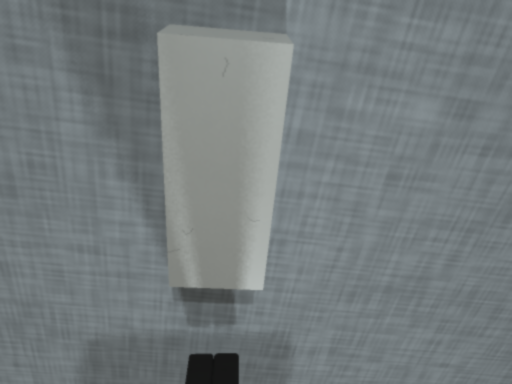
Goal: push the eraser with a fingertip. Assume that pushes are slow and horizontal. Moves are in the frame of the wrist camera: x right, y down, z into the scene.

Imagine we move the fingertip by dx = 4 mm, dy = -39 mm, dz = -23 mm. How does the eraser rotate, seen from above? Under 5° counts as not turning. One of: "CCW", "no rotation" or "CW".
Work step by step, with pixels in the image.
The push goes from (214, 360) to (218, 242).
In the image, it goes mostly up.
The center of mass is at (221, 172).
The push's line passes through the center of mass.
Pushing up, through the center of mass, slides it with almost no turn.
Answer: no rotation
